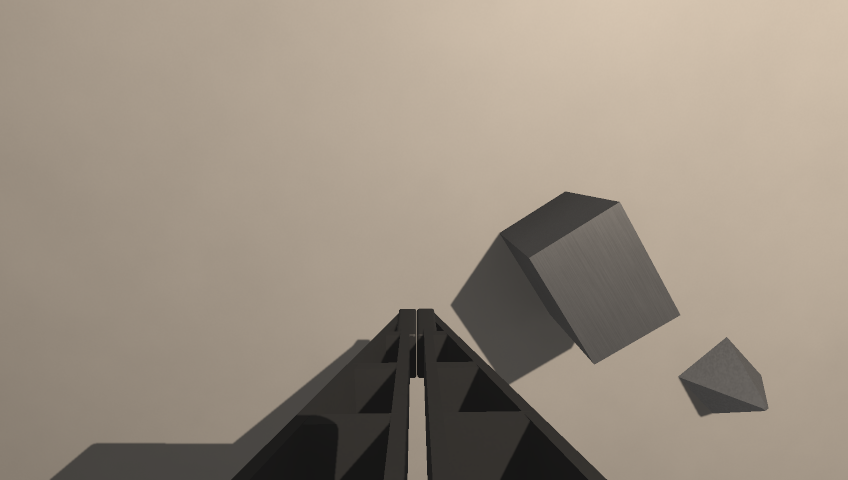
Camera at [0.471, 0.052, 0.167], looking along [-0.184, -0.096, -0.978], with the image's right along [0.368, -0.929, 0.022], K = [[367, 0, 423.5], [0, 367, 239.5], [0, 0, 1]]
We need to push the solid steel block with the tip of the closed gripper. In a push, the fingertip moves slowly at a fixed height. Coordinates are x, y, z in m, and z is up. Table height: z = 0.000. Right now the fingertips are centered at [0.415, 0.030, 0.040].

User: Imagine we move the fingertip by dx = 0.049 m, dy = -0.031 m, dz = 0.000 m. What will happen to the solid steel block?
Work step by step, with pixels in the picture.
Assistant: The push goes from [416, 327] to [547, 236].
In the picture, it goes mostly right.
The center of mass is at [578, 268]. Projected to the push's height, it's at [598, 281].
The push's line passes above the center of mass.
Pushing right, above the center of mass, turns it clockwise.
Answer: It slides, and turns clockwise by about 25° (seen from above).

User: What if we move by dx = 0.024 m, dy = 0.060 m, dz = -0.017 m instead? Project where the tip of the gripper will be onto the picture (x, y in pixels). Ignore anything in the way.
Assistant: [293, 204]

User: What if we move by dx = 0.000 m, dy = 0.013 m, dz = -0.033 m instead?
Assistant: [389, 286]

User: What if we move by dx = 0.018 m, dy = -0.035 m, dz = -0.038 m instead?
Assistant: [499, 283]
